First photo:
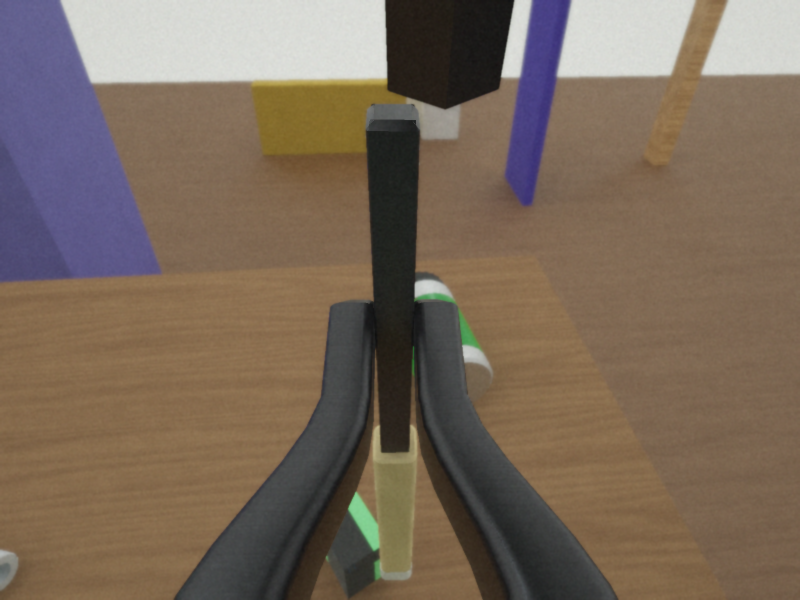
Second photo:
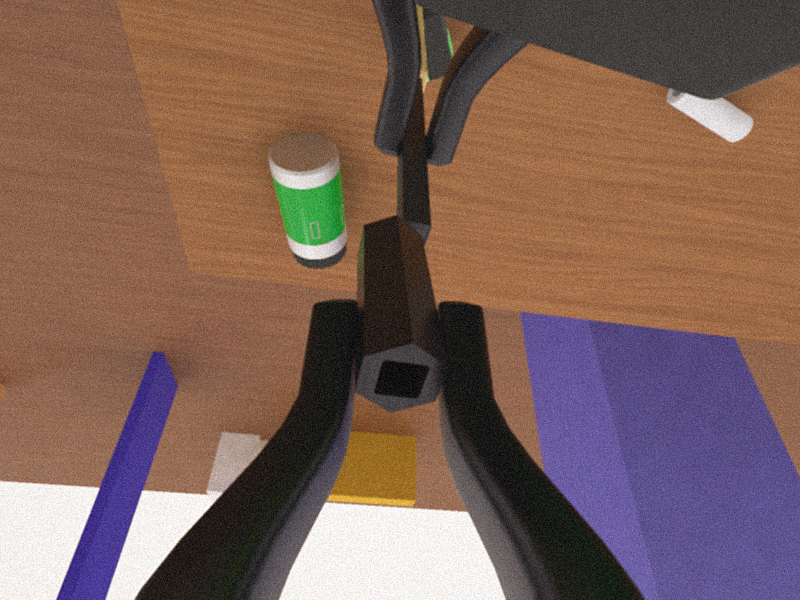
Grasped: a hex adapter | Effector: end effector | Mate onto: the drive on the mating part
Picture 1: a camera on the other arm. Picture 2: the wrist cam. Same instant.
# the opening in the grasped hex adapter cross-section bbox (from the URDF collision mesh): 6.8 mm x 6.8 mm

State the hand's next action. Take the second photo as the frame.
Swing the hex adapter's rear end 4° left and 12° to the far side, pivoting on its leading end. Shift the hex adapter 5.1 mm right and 1.9 mm to the far side. Then push it straight on.
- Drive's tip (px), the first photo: [392, 111]
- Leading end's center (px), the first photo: [441, 73]
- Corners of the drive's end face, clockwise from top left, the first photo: [371, 102], [414, 102], [415, 121], [369, 121]
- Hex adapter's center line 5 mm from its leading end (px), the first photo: [444, 27]
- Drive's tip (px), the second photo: [413, 237]
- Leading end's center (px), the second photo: [389, 244]
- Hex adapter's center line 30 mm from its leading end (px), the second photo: [397, 339]
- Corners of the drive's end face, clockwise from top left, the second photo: [404, 225], [429, 230], [422, 248], [398, 244]
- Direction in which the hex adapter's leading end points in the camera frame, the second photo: [-0.07, -0.59, 0.80]
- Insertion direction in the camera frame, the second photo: [-0.01, -0.74, 0.67]
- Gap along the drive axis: 4.5 mm
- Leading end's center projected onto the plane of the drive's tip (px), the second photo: [389, 230]
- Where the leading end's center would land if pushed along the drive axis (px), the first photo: [438, 113]
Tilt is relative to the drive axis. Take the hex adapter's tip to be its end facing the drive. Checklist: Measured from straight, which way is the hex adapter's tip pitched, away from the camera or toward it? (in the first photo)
The tip is pitched 12° away from the camera.
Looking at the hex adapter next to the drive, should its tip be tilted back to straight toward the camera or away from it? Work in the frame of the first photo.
Its tip should be tilted back toward the camera.
